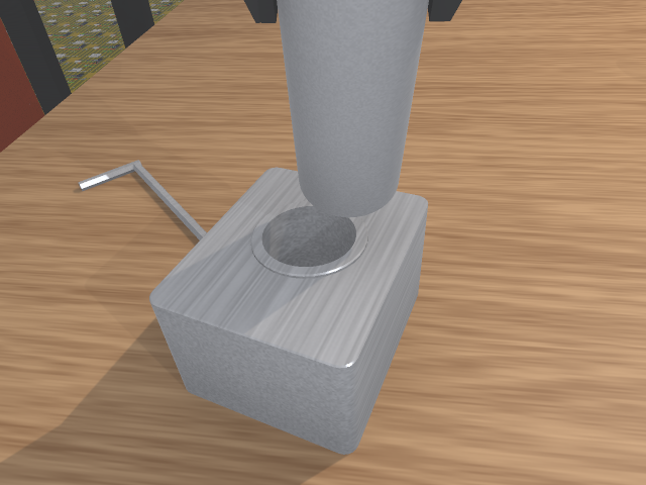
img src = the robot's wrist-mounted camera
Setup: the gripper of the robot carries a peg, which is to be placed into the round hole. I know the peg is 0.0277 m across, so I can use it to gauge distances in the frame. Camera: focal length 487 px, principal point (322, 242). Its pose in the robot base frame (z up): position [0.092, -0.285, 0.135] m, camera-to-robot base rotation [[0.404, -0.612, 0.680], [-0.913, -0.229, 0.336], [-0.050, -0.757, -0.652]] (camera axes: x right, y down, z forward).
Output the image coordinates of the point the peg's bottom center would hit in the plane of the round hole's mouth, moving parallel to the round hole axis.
(349, 223)

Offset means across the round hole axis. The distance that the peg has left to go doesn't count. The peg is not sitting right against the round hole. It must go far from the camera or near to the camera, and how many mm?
Near to the camera, by 3.8 mm.

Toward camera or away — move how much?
3.8 mm toward the camera.

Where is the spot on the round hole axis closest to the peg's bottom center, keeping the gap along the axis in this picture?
(305, 190)

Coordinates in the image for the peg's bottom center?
(348, 180)

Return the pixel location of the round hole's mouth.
(309, 234)

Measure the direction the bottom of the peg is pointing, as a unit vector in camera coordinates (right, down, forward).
[0.03, 0.50, 0.86]

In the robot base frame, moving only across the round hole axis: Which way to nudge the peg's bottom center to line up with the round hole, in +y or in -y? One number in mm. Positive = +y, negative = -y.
+9.4

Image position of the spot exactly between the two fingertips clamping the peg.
(352, 2)

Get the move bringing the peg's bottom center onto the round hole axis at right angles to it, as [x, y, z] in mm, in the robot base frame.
[-8.6, 9.4, 0.0]

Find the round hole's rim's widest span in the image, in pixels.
94 px

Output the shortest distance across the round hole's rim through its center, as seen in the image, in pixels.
60 px

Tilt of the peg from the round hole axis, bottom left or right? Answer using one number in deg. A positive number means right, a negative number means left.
0

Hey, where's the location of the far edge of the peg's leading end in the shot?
(346, 147)

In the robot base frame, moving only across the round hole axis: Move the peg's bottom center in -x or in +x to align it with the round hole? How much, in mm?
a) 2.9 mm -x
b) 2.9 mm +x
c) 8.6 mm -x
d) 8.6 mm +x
c

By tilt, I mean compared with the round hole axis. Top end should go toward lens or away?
away

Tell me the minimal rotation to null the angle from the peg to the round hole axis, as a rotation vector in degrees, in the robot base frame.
[-8, 17, 0]

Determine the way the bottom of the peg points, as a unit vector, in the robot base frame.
[0.29, 0.14, -0.95]
